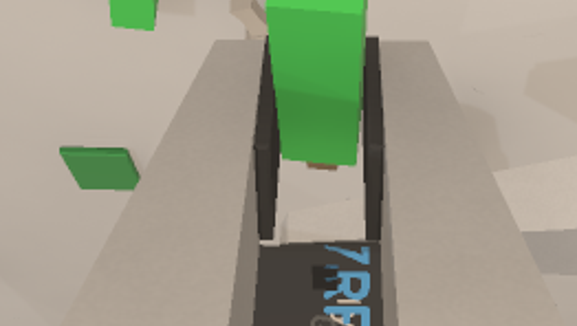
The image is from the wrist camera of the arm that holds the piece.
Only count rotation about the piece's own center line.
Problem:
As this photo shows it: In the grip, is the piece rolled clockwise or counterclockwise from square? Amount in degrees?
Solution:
clockwise, 6°
